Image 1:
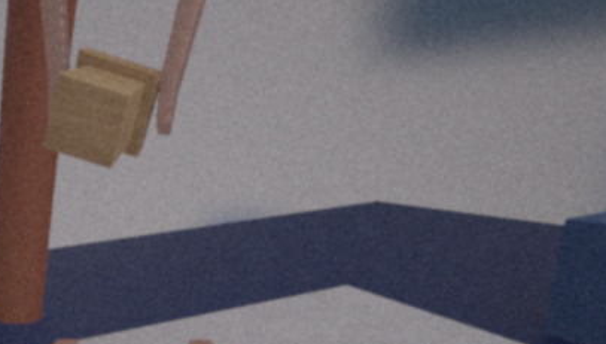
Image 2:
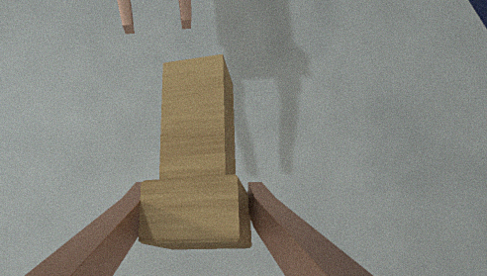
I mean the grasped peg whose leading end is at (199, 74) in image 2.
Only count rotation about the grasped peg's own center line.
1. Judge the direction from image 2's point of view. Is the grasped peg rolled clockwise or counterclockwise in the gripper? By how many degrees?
Counterclockwise, 14.5 deg
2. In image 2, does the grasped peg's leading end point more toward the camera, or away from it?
Away
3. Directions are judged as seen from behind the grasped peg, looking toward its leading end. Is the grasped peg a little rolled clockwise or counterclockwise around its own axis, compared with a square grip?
Counterclockwise
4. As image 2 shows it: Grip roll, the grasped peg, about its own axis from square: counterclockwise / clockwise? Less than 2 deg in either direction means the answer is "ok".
Counterclockwise
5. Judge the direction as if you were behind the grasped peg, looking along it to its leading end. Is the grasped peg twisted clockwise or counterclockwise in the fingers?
Counterclockwise
